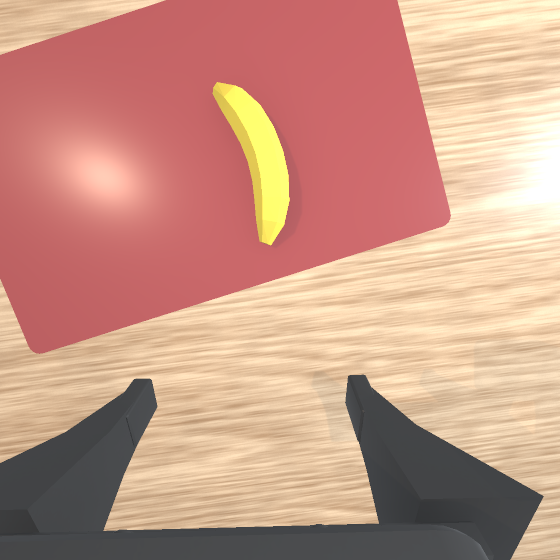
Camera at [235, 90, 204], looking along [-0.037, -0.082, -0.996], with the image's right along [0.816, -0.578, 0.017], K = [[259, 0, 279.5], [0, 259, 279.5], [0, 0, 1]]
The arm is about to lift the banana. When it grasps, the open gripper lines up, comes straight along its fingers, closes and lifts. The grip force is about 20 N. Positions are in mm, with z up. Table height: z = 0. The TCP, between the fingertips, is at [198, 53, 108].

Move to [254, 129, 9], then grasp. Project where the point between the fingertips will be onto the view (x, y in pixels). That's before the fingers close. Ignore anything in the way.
[264, 198]

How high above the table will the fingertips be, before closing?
9 mm

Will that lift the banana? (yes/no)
yes
